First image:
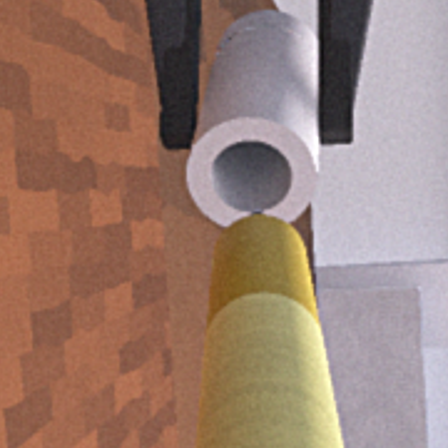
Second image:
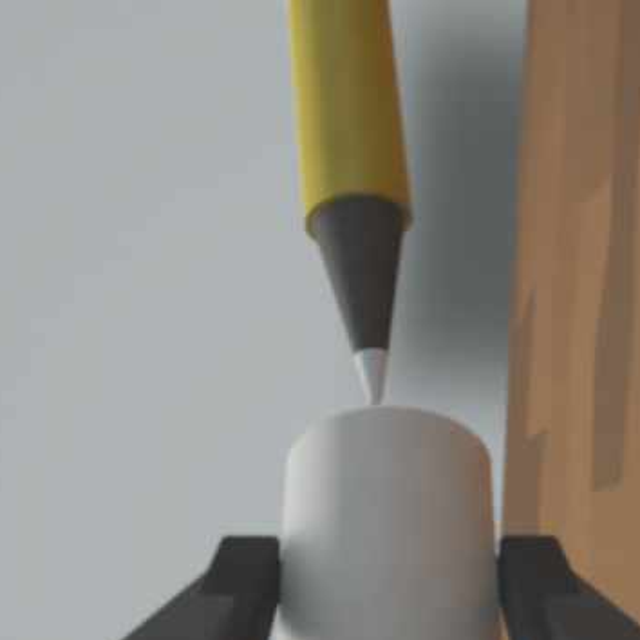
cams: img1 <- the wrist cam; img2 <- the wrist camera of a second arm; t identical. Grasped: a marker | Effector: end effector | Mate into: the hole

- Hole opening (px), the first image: (251, 177)
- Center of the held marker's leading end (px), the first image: (256, 213)
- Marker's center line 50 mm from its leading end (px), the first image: (262, 325)
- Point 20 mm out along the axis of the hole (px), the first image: (242, 238)
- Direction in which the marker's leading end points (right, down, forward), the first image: [0.08, -0.35, 0.93]
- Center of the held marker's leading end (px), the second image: (375, 403)
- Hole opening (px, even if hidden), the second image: (389, 470)
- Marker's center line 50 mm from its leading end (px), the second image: (342, 49)
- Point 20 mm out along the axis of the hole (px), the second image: (389, 335)
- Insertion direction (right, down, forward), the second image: [0.00, 0.86, -0.52]
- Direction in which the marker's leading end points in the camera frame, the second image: [0.09, 0.96, -0.28]
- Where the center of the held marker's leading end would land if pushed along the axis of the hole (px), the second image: (375, 476)
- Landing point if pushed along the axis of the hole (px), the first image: (260, 183)

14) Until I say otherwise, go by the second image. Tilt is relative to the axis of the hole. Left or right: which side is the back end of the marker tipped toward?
Left

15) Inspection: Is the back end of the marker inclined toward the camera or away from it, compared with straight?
The back end is inclined 15.1° toward the camera.

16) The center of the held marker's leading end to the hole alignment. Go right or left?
Right

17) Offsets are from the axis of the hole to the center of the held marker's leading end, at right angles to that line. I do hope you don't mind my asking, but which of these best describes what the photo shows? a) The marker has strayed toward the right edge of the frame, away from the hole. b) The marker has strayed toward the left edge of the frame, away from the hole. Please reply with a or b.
b
